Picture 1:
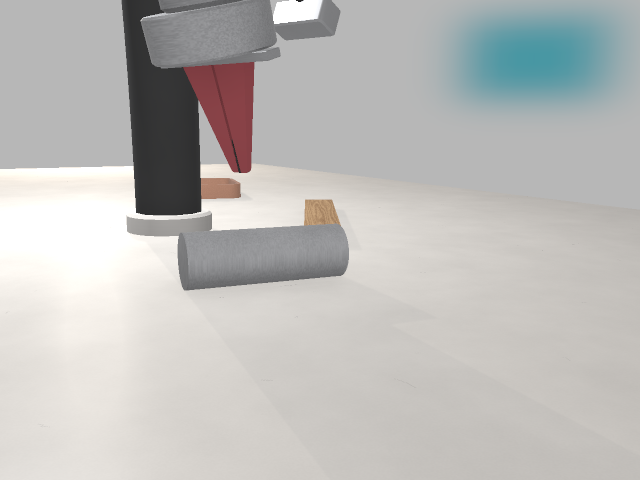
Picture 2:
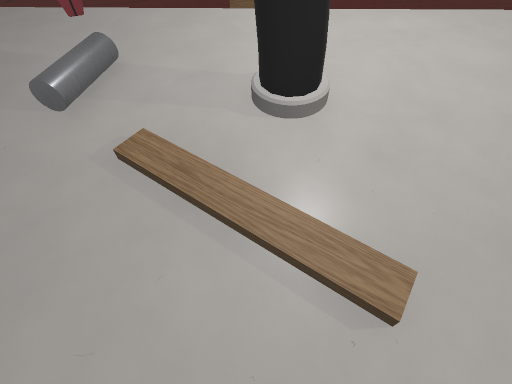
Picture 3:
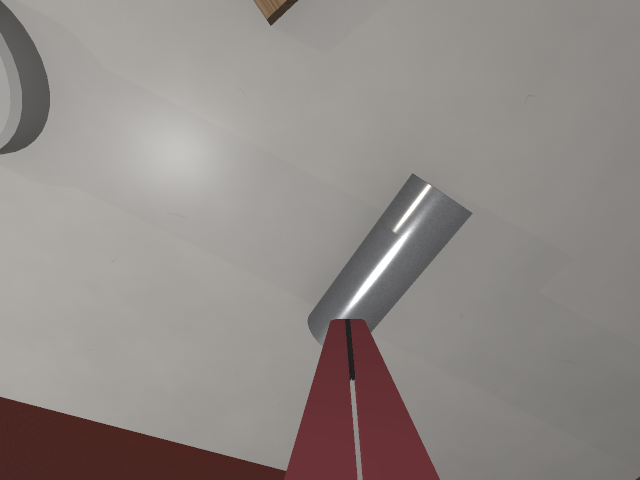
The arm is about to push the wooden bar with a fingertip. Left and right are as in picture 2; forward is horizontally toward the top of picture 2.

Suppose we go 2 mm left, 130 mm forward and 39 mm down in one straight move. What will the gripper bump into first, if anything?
Nothing
